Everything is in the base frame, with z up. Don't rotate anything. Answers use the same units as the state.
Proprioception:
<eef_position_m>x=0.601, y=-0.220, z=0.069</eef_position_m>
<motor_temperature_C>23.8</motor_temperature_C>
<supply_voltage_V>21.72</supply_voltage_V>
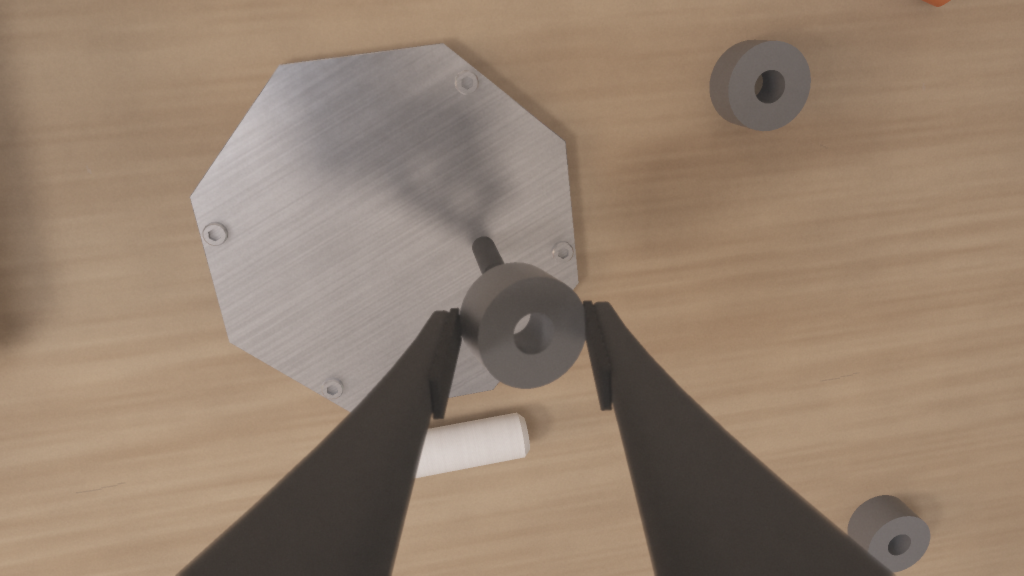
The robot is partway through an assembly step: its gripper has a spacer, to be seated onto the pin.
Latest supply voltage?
21.72 V
